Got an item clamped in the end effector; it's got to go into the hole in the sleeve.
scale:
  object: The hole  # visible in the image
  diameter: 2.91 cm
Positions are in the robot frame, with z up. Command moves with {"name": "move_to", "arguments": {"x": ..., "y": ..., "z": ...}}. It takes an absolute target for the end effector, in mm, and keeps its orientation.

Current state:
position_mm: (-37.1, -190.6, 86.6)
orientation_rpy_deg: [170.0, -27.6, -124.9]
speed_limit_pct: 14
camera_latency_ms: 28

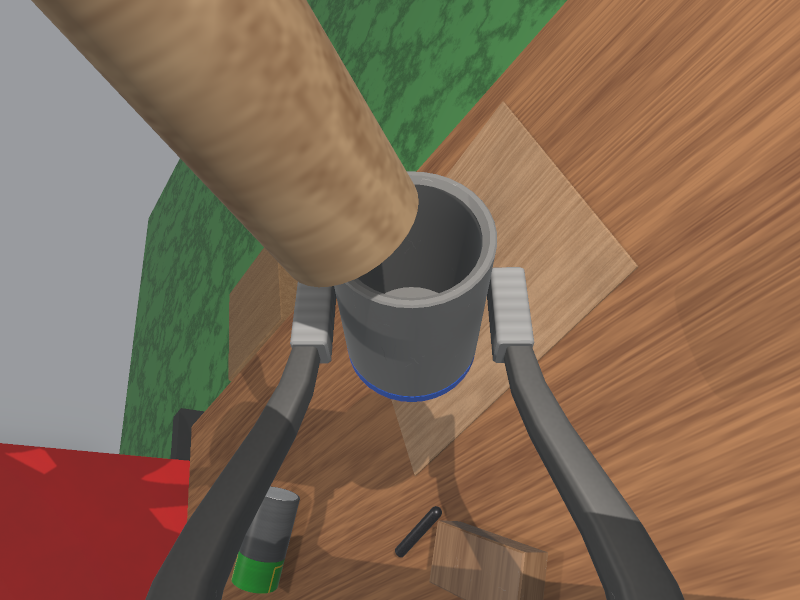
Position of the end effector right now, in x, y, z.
(-37.1, -190.6, 86.6)
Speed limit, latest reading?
14%
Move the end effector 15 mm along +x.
{"name": "move_to", "arguments": {"x": -22.1, "y": -190.6, "z": 86.6}}
